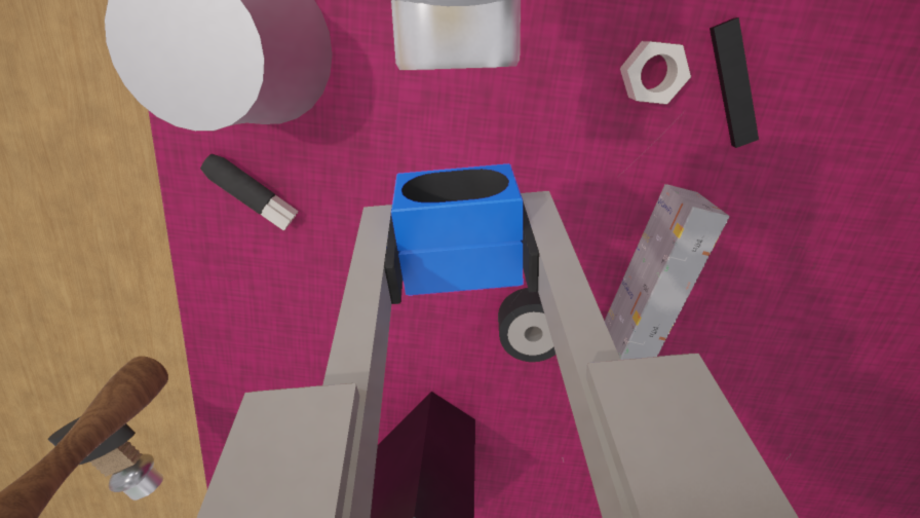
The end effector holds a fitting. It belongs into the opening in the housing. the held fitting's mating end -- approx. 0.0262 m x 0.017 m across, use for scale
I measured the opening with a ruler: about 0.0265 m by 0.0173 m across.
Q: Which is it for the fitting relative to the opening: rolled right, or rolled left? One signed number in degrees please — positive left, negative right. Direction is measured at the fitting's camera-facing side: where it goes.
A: -2
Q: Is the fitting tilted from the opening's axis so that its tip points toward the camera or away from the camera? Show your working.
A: If it were straight, the fitting would be seen about 77° from end-on
It's seen about 89° from end-on
Its back end leans 89 - 77 = 12° away from the camera, so its tip points toward the camera
So: Toward
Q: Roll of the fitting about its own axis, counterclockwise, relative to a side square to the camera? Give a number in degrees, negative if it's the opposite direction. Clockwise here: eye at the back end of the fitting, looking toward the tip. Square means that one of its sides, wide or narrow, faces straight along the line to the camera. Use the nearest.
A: 4
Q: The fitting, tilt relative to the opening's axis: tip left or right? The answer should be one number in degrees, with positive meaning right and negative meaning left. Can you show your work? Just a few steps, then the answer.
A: Tip at x=458, y=67
10 mm back along its center line: x=456, y=15
If it were straight, that would be at x=454, y=15
The difference has a component of 2.5 px right
At about 4.92 px/mm, that's 2.5 / 4.92 = 0.5 mm
Its back end leans asin(0.5 / 10) = 3° that way, so its tip points left
So: -3
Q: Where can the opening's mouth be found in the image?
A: x=455, y=185
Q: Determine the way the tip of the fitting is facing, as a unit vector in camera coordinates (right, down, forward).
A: [0.03, 0.93, 0.38]
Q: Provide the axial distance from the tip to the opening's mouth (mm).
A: 27.1 mm
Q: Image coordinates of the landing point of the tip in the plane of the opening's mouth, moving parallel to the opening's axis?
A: x=466, y=184
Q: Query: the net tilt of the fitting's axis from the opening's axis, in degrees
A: 12°
